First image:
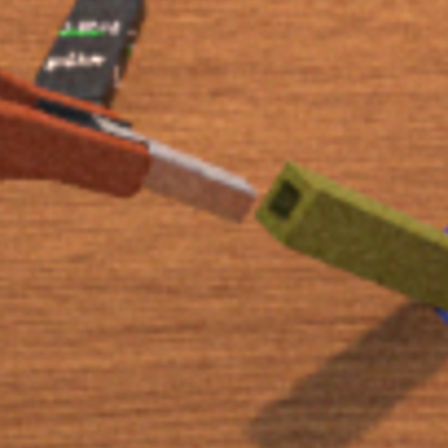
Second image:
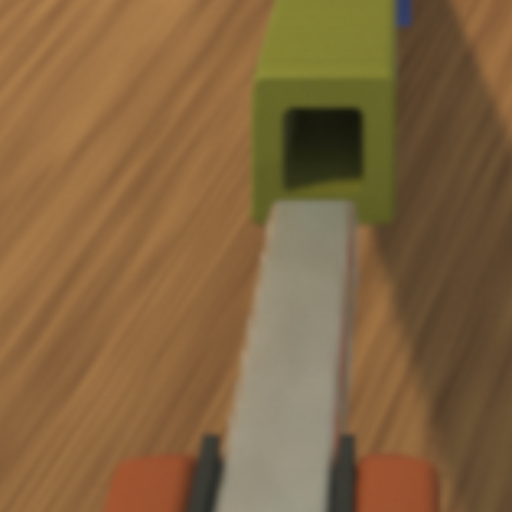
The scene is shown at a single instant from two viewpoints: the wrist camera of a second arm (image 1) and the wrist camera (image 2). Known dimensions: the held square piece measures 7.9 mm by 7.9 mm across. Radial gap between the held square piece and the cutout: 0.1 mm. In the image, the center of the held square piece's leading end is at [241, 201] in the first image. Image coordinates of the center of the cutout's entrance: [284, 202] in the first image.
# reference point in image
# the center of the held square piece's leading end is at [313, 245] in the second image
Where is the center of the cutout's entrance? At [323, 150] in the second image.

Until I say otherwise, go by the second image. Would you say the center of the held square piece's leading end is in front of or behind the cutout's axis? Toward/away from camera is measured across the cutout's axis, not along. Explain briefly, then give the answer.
The second image: tip at [313, 245], cutout at [323, 150]
The first image: tip at [241, 201], cutout at [284, 202]
Let g be the gap along the axis, d the offset away from the second image's camera, and s the offset to the right in the second image
s ≈ 0.3 mm
In the second image it looks 7.4 mm out along the axis: 0.44 g + 0.9 d = 7.4
In the first image it looks 8.2 mm out along the axis: 0.79 g + 0.22 d - 0.57 s = 8.2
Solving: g = 9.6 mm, d = 3.5 mm
Answer: Behind

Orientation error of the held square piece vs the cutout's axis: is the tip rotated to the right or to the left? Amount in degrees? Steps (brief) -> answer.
Tip at [313, 245]
20 mm back along its center line: [291, 413]
If it were straight, that would be at [292, 410]
The difference has a component of 0.7 px to the left
At about 13.69 px/mm, that's 0.7 / 13.69 = 0.1 mm
Its rear end leans asin(0.1 / 20) = 0° that way
Answer: 0 deg
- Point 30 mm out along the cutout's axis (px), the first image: [172, 153]
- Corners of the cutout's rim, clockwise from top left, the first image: [285, 177], [303, 194], [282, 227], [265, 209]
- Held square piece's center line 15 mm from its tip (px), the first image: [183, 178]
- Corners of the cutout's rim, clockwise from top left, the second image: [282, 106], [364, 106], [364, 193], [281, 193]
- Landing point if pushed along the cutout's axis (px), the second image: [320, 188]
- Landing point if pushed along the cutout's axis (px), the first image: [275, 216]

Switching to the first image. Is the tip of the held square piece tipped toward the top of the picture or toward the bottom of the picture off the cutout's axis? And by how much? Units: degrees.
1 deg up
